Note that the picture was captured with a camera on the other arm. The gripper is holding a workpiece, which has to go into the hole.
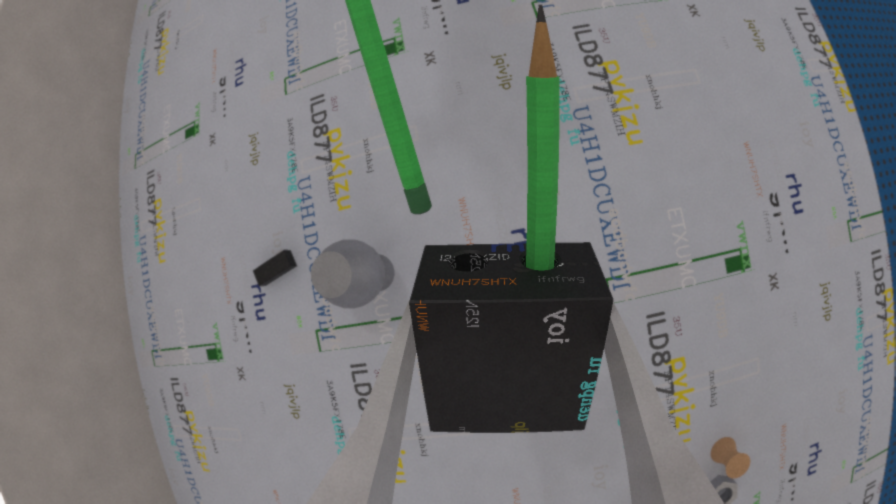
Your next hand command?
Tilt the workpiece's tail end 10° right, pivoting on its leading end. Shift the workpiece 16.0 mm right and 43.5 mm toward the camera. Then push it straight in.
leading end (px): (421, 210)
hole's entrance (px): (468, 260)
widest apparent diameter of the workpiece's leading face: 18 px
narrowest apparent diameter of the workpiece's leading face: 6 px
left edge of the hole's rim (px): (450, 261)
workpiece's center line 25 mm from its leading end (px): (405, 156)
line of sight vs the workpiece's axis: 69°
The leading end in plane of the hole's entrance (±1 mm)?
yes
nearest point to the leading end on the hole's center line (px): (468, 258)
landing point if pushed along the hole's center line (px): (422, 212)
